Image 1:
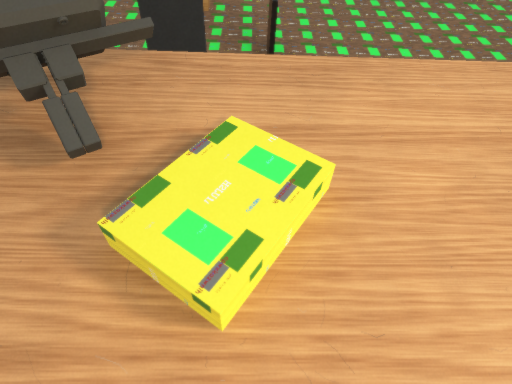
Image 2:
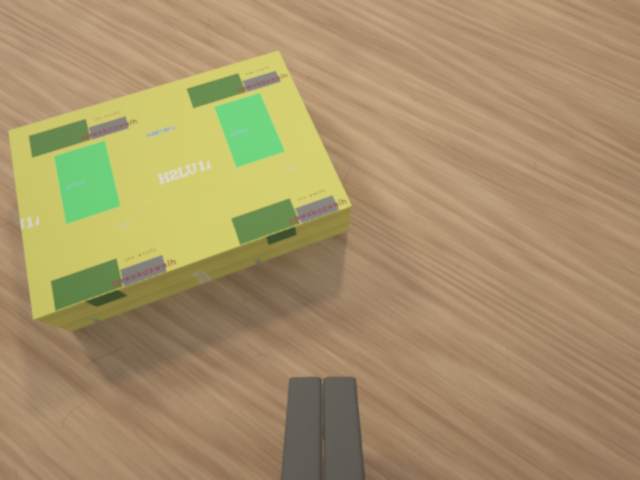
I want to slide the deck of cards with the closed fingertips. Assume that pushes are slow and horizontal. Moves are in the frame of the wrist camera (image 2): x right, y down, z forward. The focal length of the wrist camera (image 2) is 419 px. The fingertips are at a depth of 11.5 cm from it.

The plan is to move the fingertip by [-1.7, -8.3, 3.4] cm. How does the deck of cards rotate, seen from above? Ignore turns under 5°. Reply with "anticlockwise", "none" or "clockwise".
anticlockwise
